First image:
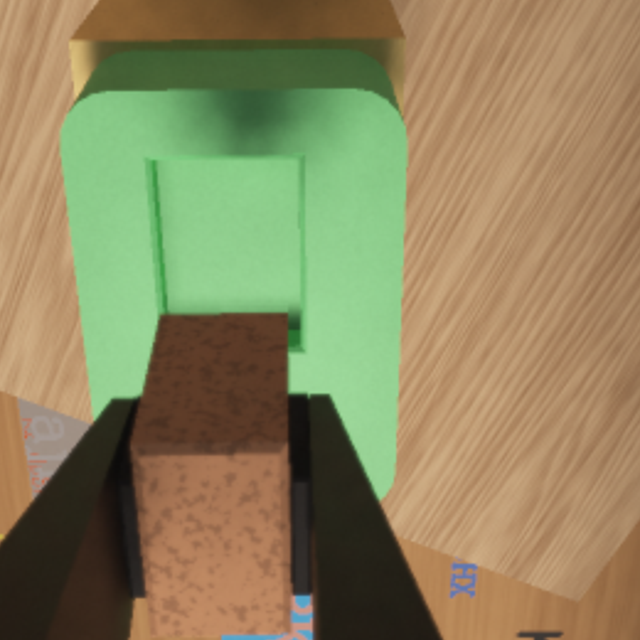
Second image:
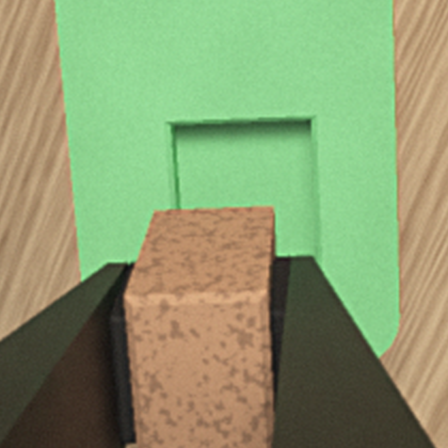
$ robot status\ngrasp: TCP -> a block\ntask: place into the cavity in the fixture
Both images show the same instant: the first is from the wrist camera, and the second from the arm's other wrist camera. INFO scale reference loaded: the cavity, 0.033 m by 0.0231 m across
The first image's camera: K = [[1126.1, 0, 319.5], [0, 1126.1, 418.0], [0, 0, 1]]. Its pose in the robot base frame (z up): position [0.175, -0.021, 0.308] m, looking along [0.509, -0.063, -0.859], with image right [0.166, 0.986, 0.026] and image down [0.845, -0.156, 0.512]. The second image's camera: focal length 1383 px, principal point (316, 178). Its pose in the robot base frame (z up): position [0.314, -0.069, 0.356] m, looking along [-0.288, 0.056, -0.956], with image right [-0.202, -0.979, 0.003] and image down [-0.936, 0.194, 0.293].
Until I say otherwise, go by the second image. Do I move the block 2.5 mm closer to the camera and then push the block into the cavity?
Not yet. That move goes the wrong way. Shift the block 2.5 mm farther from the camera. Then guide it straight in.
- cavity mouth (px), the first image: (229, 259)
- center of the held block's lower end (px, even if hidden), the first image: (228, 399)
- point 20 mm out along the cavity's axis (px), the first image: (223, 312)
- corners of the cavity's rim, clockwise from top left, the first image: (150, 161), (299, 160), (301, 348), (165, 350)
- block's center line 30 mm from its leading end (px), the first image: (216, 534)
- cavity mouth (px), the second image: (245, 219)
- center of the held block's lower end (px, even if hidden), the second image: (220, 295)
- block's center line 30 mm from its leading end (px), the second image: (204, 390)
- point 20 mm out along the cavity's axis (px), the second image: (239, 261)
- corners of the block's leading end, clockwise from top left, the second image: (162, 214), (267, 210), (276, 373), (174, 377)
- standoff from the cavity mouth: 40.8 mm
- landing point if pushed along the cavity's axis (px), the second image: (235, 203)
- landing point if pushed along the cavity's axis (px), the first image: (239, 275)
